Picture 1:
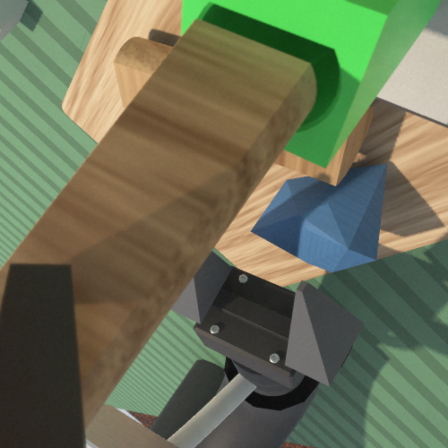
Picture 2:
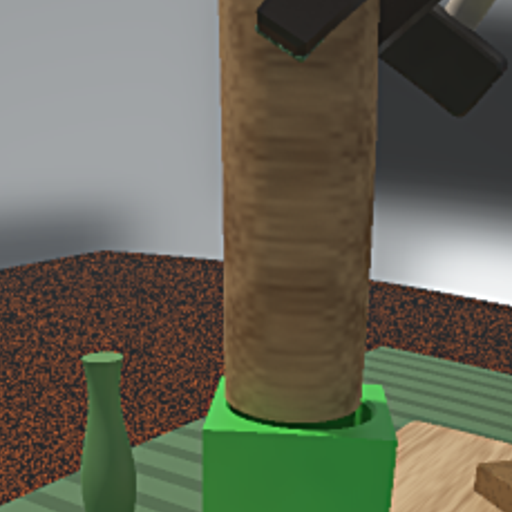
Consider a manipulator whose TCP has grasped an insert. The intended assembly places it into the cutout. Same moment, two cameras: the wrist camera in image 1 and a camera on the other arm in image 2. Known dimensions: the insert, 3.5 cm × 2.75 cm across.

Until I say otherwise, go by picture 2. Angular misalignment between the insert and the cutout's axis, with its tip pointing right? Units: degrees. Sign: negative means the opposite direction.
0
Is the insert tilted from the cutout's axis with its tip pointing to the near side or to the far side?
far side
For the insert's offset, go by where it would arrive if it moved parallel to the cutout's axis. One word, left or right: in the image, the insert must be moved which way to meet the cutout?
right
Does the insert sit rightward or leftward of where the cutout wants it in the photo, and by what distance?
Leftward, 2.2 mm
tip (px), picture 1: x=247, y=72
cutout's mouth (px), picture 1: x=261, y=67
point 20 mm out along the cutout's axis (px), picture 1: x=216, y=124
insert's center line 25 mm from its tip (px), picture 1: x=189, y=150
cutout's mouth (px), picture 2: x=301, y=404
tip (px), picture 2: x=293, y=394
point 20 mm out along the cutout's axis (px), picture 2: x=304, y=328
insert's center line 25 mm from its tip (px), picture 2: x=296, y=300
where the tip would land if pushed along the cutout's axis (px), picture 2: x=292, y=404
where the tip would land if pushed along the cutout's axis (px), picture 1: x=253, y=65
